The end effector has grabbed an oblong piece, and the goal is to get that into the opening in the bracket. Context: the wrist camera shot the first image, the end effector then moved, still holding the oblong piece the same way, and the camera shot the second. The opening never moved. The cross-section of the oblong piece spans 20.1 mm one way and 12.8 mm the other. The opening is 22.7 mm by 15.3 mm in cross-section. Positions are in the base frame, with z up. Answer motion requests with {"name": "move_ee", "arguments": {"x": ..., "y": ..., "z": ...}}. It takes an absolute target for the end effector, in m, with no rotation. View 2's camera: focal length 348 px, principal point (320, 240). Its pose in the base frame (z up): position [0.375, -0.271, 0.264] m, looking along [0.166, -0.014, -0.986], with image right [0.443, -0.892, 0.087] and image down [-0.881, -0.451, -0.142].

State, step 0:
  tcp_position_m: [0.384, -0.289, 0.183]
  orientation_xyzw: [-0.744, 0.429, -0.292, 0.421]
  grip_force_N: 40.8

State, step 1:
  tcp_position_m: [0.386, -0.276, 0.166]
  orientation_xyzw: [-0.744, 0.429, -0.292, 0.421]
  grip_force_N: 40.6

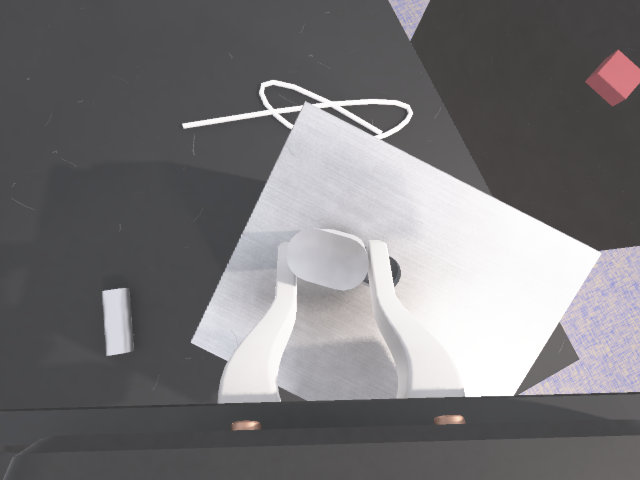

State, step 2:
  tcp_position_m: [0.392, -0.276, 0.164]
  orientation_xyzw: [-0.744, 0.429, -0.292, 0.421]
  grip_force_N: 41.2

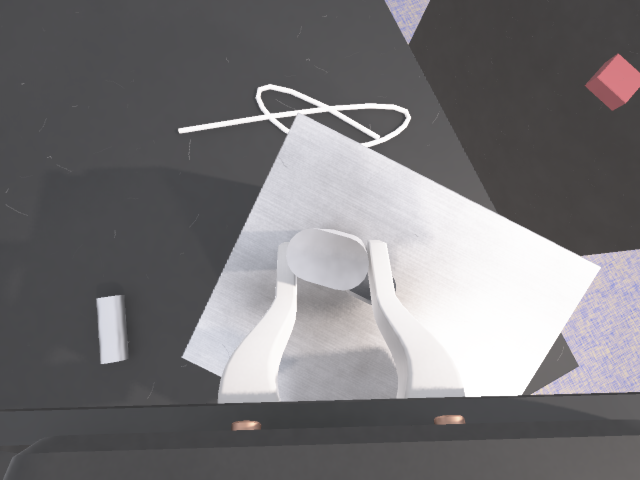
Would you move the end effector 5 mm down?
{"name": "move_ee", "arguments": {"x": 0.392, "y": -0.276, "z": 0.159}}
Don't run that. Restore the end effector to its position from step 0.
{"name": "move_ee", "arguments": {"x": 0.384, "y": -0.289, "z": 0.183}}
